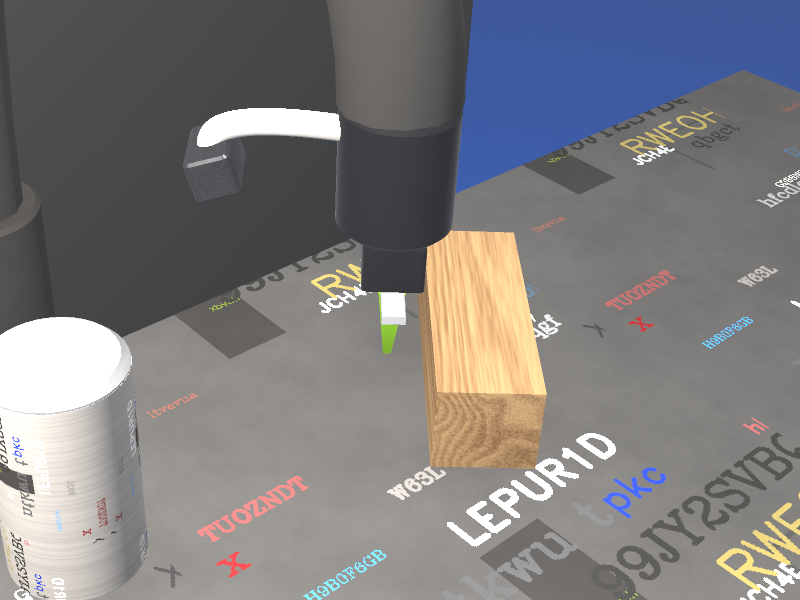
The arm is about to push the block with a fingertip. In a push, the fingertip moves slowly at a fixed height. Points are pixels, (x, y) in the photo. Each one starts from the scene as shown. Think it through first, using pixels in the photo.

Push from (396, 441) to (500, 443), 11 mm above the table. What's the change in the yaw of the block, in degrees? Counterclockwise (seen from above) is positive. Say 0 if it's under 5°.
Center of mass: (475, 341)
Looking along the push, its line passes 72 mm right of the center of mass.
Pushing on the right turns it counterclockwise.
Answer: 24

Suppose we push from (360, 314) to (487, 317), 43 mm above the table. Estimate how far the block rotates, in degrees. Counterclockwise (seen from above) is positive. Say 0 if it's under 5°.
Center of mass: (475, 341)
The line of the push goes through the center of mass.
That leaves almost no lever to turn it.
Answer: 0

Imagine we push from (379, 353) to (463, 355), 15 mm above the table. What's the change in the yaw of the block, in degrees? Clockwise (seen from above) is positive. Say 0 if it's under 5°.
Center of mass: (475, 341)
Looking along the push, its line passes 1 mm right of the center of mass.
That leaves almost no lever to turn it.
Answer: 0

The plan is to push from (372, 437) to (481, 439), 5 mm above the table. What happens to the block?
Center of mass: (475, 341)
Looking along the push, its line passes 63 mm right of the center of mass.
Pushing on the right turns it counterclockwise.
Answer: It slides, and turns counterclockwise by about 20° (seen from above).

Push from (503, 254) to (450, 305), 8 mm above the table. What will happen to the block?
Center of mass: (475, 341)
Looking along the push, its line passes 41 mm right of the center of mass.
Pushing on the right turns it counterclockwise.
Answer: It slides, and turns counterclockwise by about 10° (seen from above).
